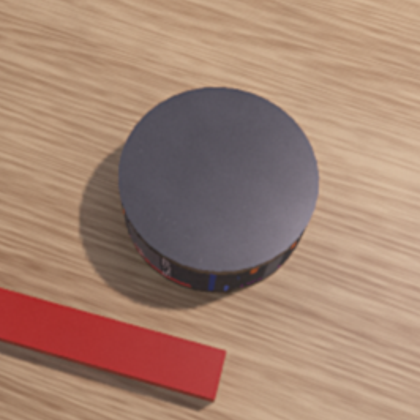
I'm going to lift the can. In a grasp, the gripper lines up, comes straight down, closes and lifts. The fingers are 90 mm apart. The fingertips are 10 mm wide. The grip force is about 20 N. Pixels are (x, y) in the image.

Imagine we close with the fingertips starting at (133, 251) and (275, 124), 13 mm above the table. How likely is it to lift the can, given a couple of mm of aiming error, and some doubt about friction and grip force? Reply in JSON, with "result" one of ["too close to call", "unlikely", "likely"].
{"result": "likely"}
